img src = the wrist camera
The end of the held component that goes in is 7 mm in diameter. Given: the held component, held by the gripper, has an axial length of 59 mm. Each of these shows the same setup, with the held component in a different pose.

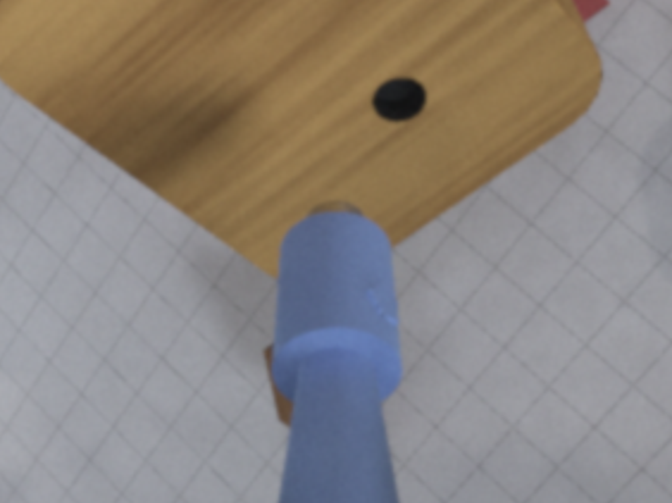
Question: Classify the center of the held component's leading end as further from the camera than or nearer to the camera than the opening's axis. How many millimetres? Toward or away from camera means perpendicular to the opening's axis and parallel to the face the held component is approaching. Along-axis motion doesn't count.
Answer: 6 mm nearer
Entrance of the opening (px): (399, 99)
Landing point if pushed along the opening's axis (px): (316, 80)

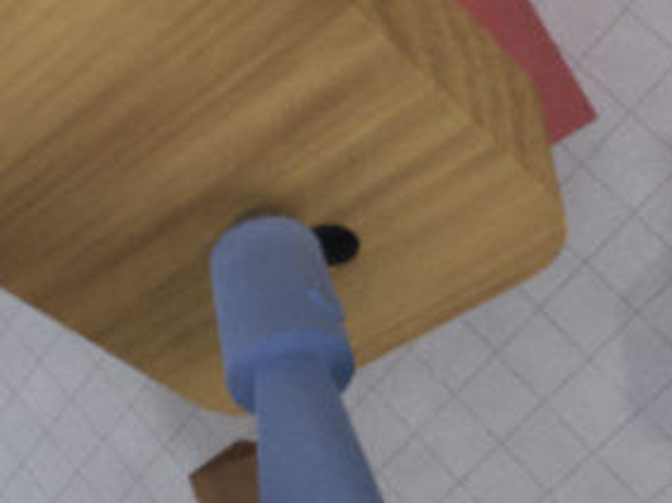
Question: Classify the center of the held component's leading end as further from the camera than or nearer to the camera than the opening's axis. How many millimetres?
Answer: 4 mm nearer
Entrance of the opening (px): (328, 245)
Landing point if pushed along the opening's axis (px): (259, 218)

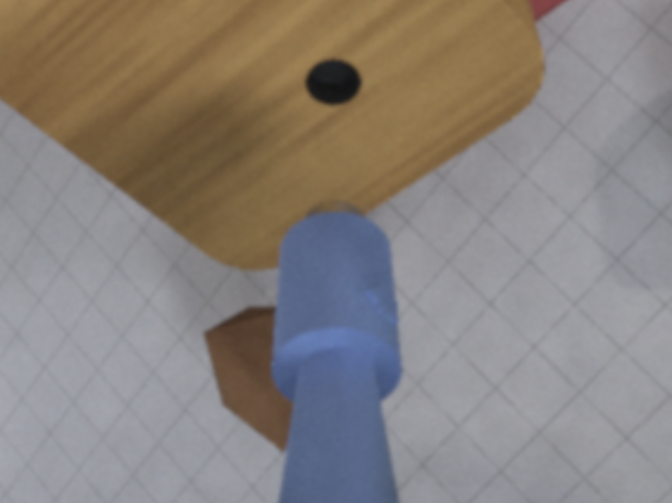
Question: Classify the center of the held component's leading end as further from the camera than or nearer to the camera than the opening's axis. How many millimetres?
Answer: 0 mm
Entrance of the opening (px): (333, 82)
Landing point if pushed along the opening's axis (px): (333, 82)

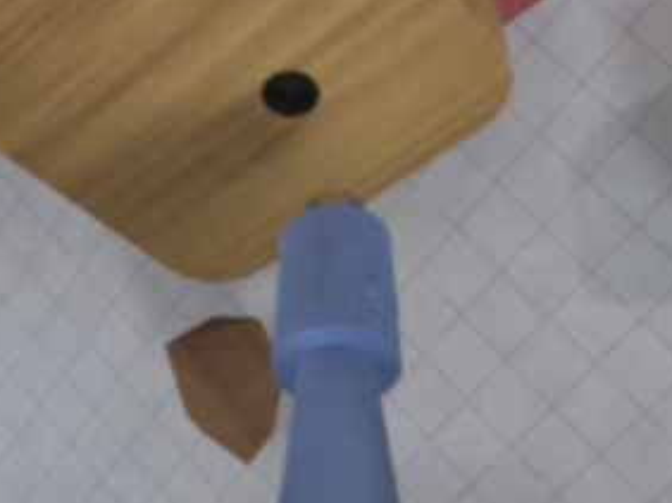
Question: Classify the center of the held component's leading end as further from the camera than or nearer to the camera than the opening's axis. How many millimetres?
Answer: 1 mm further
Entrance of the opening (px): (290, 94)
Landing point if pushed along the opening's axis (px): (333, 99)
